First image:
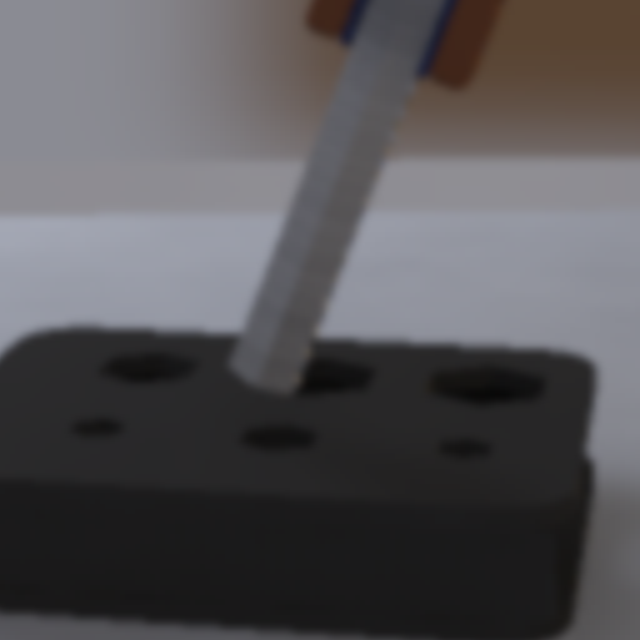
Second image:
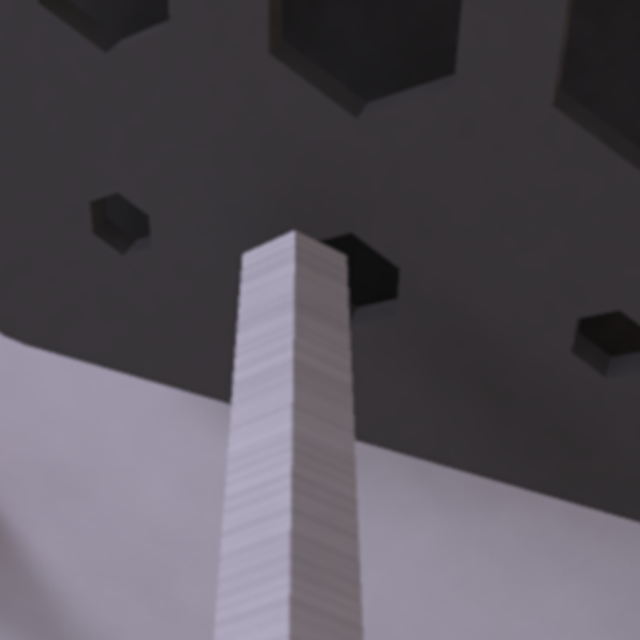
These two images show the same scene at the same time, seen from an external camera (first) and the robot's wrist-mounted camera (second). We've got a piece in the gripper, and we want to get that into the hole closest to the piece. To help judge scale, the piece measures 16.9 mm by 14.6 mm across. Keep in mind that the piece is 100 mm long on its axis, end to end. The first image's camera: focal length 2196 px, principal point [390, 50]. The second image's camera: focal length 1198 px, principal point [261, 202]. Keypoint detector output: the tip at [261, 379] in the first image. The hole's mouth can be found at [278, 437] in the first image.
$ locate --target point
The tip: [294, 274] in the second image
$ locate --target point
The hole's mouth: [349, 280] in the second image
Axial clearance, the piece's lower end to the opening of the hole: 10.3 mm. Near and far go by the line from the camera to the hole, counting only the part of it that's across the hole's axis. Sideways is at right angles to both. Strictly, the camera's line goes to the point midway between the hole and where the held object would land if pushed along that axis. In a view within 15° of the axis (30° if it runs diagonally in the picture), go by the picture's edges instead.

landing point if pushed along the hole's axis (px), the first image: [261, 426]
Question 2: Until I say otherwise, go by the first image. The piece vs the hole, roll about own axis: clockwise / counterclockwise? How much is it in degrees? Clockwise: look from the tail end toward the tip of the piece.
0 deg
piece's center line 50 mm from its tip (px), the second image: [290, 548]
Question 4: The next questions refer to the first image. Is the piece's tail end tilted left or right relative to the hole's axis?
right
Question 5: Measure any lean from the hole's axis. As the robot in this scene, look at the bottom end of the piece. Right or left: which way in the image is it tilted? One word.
left
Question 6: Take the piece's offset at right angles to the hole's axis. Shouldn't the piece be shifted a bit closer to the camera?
Yes
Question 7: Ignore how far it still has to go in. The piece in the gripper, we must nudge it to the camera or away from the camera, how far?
To the camera, 8 mm.
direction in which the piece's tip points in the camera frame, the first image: [-0.36, 0.91, 0.19]
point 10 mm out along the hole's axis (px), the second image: [326, 318]
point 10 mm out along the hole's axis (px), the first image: [278, 391]
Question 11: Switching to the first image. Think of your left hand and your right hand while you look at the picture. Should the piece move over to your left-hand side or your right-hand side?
It should move over to the right-hand side.
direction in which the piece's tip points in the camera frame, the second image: [0.03, -0.55, 0.83]
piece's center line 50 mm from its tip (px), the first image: [344, 166]
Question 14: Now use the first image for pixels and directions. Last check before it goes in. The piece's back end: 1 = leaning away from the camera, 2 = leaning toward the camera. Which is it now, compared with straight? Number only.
2
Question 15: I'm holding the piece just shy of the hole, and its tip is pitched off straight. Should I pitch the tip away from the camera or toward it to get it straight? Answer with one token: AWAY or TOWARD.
TOWARD
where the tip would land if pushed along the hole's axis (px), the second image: [319, 236]
